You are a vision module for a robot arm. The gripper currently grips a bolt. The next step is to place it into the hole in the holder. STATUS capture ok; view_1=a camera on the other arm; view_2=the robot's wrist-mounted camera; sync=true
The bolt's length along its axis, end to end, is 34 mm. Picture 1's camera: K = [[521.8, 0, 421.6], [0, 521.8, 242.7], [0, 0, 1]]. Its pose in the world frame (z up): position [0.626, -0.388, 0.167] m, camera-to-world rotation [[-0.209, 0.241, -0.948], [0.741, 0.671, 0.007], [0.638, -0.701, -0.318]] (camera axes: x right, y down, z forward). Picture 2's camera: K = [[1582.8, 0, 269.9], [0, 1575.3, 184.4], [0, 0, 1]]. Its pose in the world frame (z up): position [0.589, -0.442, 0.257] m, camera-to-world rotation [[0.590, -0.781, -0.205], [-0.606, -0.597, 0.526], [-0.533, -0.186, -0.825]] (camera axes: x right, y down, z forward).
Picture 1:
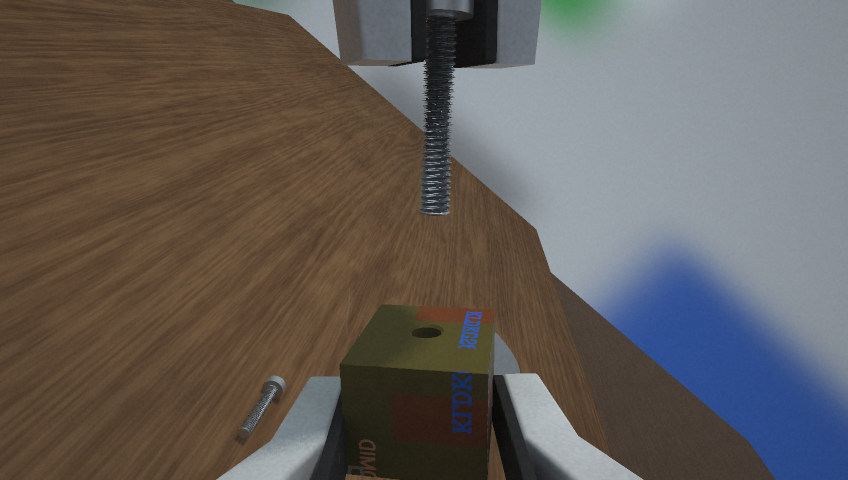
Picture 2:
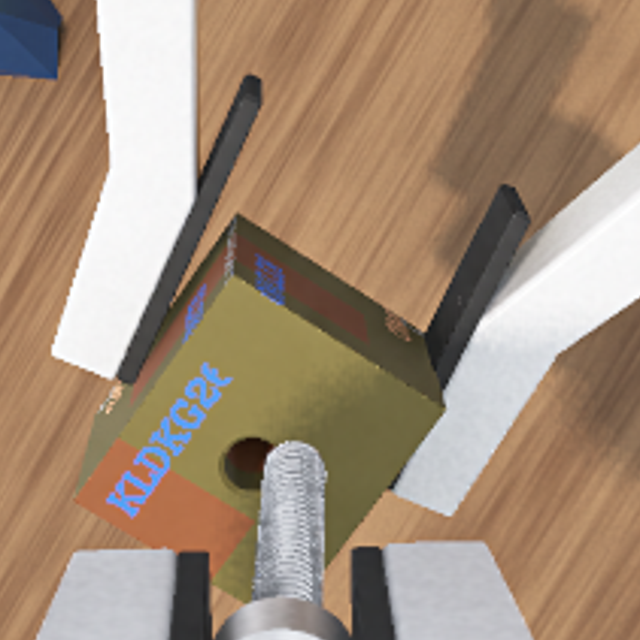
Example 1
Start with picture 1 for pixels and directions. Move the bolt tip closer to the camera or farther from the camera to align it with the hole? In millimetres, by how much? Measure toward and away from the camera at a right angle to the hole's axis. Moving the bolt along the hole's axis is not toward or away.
Farther, 12 mm

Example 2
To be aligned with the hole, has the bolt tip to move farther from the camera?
Yes

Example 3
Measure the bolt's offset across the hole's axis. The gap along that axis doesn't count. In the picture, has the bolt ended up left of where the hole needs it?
No

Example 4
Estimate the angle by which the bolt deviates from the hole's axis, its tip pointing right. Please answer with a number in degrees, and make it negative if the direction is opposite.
-3

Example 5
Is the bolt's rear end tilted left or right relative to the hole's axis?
Right

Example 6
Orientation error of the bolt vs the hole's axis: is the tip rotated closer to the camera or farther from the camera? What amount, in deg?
Closer, 1 degree
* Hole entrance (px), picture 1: [426, 330]
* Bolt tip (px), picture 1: [434, 213]
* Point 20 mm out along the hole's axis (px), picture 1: [424, 230]
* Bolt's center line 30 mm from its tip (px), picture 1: [441, 11]
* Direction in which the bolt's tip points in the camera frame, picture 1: [-0.03, 0.97, 0.23]
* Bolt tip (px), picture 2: [295, 467]
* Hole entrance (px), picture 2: [253, 466]
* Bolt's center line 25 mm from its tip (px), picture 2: [285, 628]
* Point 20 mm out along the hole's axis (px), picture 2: [252, 566]
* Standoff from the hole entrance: 25 mm
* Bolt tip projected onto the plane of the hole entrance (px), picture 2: [289, 354]
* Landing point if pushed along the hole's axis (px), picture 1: [436, 359]

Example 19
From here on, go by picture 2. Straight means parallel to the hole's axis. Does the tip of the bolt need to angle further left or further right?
Further left

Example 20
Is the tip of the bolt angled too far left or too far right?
Too far right
